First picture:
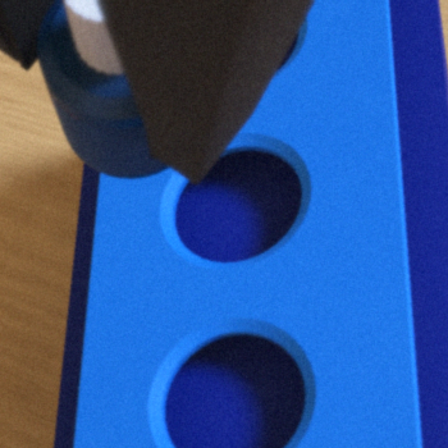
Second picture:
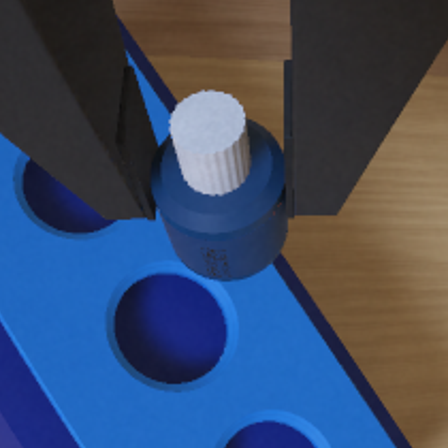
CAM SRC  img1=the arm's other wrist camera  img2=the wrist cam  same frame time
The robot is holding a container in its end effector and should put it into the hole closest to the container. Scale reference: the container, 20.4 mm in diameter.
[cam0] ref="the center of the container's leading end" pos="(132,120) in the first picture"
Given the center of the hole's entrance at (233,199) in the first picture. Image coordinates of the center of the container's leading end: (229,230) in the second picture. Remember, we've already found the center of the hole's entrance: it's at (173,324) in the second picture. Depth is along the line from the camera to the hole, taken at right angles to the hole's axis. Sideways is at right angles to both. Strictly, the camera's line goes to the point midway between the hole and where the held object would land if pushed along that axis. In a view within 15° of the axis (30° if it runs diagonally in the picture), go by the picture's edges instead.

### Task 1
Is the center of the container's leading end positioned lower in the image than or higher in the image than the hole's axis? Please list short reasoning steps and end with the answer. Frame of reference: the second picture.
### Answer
Lower end at (229,230), hole at (173,324)
Gap along the axis ≈ 32.1 mm
Pushed straight in, it lands at (185,292)
Its miss has a component of 34.0 px toward the top of the picture
Scale that way ≈ 4.53 px/mm
Offset = 34.0 / 4.53 = 7.5 mm
Answer: Higher
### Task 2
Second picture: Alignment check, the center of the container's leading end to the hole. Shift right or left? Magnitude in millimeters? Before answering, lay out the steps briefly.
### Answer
Lower end at (229,230), hole at (173,324)
Gap along the axis ≈ 32.1 mm
Pushed straight in, it lands at (185,292)
Its miss has a component of 10.5 px right
Scale that way ≈ 4.69 px/mm
Offset = 10.5 / 4.69 = 2.2 mm
Answer: Left, 2.2 mm
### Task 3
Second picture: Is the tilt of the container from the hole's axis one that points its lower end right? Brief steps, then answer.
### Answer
Lower end at (229,230)
30 mm back along its center line: (211,143)
If it were straight, that would be at (291,146)
The difference has a component of 76.1 px left
At about 6.9 px/mm, that's 76.1 / 6.9 = 11.0 mm
Its back end leans asin(11.0 / 30) = 22° that way, so its lower end points right
Answer: Yes
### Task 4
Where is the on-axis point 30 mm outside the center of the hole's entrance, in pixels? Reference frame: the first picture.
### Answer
(178,96)
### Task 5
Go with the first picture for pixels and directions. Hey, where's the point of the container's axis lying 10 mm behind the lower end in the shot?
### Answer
(126,88)
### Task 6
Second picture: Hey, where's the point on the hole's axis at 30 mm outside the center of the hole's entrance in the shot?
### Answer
(212,273)
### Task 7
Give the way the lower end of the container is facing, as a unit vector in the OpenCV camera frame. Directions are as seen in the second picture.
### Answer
[-0.01, 0.23, 0.97]
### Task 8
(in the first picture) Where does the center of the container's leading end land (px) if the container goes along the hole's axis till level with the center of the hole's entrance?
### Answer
(199,225)
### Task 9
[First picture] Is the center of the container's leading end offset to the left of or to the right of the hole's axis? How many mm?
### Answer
Left, 7.7 mm
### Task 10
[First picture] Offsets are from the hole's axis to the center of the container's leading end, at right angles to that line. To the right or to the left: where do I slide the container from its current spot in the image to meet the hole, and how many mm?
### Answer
To the right, 7.7 mm
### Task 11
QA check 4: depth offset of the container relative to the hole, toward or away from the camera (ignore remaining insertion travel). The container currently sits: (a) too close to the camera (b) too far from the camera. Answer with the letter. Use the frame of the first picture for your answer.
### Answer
a
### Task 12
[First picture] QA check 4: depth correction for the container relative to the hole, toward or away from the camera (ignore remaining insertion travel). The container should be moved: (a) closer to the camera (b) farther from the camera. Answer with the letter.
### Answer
b
